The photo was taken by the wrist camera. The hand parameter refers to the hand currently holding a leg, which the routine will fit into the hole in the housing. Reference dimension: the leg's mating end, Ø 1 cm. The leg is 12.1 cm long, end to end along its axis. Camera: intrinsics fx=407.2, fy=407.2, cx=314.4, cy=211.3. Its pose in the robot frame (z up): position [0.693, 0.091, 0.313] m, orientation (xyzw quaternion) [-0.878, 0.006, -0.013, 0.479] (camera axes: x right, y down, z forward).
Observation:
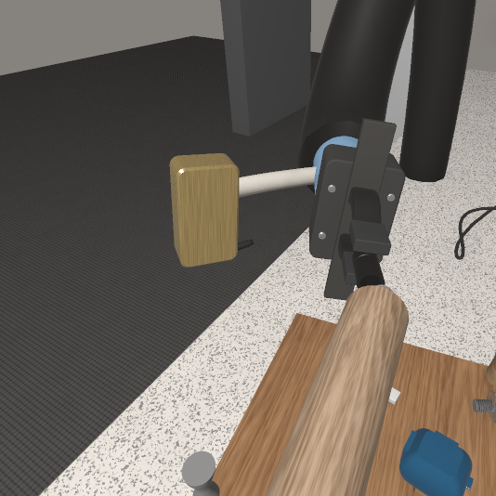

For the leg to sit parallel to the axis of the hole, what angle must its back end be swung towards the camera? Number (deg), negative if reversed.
-12
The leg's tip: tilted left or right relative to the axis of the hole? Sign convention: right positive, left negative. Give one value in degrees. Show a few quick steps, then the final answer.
Tip at (382, 295)
50 mm back along its center line: (354, 380)
If it were straight, that would be at (412, 403)
The difference has a component of 50.4 px left
At about 3.46 px/mm, that's 50.4 / 3.46 = 14.6 mm
Its back end leans asin(14.6 / 50) = 17° that way, so its tip points right
So: 17
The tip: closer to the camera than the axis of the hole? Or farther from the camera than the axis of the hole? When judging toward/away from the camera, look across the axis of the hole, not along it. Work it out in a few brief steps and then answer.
Tip at (382, 295), hole at (370, 283)
Gap along the axis ≈ 31.3 mm
Pushed straight in, it lands at (370, 253)
Its miss has a component of 29.7 px closer to the camera
Scale that way ≈ 1.73 px/mm
Offset = 29.7 / 1.73 = 17.2 mm
So: Closer
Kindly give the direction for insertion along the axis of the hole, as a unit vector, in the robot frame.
[0.00, 0.99, -0.11]
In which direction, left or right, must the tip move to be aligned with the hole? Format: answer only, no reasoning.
Left
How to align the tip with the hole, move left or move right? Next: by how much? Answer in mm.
3.7 mm left
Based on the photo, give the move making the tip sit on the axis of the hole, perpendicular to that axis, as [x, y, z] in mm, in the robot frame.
[1.3, -2.0, -17.4]
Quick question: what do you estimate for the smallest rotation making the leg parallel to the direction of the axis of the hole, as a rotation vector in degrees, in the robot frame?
[7, 2, 20]
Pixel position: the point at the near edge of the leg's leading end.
(380, 284)
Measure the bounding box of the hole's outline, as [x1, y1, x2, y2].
[359, 274, 381, 292]
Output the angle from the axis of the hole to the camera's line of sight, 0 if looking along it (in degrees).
37
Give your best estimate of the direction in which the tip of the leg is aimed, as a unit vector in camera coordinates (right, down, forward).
[0.31, -0.31, 0.90]
